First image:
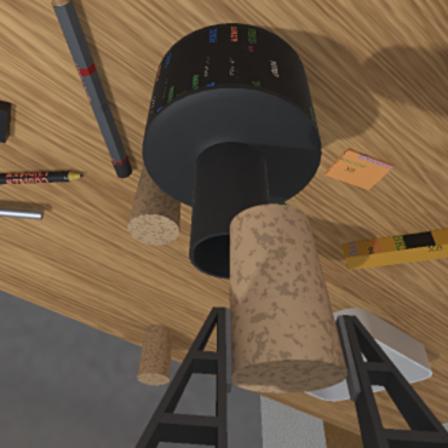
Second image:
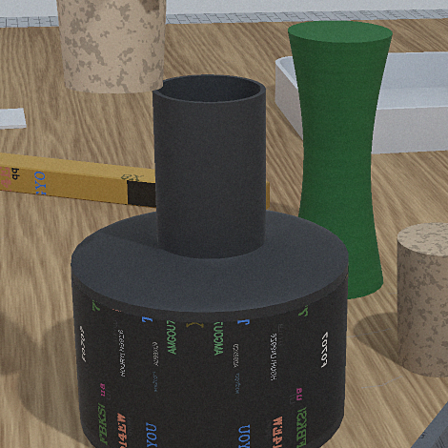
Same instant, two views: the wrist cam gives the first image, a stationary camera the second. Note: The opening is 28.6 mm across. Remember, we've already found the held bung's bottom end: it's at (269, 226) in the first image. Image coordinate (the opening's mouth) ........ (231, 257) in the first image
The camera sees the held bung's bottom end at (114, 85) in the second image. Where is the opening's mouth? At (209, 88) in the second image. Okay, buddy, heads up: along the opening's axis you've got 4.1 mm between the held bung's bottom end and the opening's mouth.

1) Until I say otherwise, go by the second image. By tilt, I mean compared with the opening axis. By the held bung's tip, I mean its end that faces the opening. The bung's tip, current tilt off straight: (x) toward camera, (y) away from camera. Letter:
x

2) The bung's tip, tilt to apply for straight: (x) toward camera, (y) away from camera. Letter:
y

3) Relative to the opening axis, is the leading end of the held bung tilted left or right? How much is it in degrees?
left, 0.8°

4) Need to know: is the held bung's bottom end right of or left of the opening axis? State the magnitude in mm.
left, 25.3 mm

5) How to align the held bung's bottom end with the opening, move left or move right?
right

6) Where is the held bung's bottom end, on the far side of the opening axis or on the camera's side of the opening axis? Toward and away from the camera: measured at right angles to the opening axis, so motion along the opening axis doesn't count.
camera's side
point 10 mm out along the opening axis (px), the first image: (231, 282)
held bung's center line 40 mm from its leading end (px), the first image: (286, 360)
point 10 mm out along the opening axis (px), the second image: (208, 52)
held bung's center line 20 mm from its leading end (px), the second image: (112, 9)
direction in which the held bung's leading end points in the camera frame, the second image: [-0.04, 0.96, 0.27]
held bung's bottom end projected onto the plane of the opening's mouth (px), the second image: (114, 100)
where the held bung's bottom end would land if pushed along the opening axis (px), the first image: (268, 215)
